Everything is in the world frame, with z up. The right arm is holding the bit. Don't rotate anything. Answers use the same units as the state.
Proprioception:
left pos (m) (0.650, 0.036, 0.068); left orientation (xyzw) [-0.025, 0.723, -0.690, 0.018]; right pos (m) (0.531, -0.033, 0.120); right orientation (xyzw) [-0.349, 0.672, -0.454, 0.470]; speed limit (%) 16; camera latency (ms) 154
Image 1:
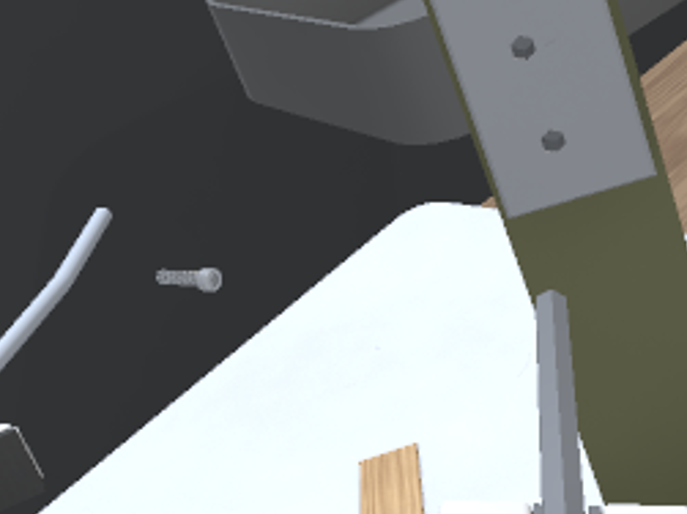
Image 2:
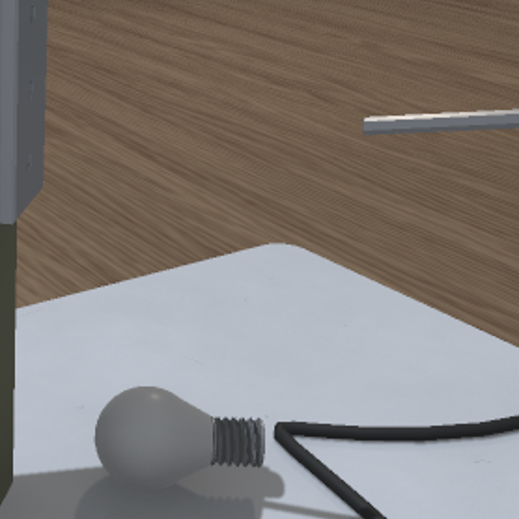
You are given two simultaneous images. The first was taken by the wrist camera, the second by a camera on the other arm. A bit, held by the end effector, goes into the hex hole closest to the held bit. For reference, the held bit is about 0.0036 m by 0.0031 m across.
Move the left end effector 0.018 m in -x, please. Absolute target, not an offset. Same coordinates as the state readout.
(0.632, 0.036, 0.068)
